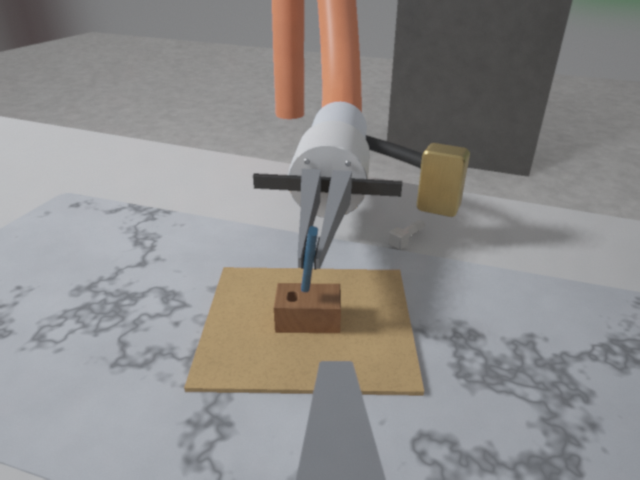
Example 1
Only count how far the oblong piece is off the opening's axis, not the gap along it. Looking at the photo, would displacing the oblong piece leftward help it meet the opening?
Yes

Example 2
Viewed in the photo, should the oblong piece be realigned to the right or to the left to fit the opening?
Left

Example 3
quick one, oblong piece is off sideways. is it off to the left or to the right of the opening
to the right

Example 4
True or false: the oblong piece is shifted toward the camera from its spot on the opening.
True

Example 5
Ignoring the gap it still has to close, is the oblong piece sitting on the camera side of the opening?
Yes

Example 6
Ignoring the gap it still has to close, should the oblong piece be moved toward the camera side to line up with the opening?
No

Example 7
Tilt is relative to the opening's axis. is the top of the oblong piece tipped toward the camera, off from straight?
yes

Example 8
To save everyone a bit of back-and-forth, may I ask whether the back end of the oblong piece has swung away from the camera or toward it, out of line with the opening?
Toward

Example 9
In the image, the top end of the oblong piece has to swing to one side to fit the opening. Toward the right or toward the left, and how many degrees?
Toward the left, 6°
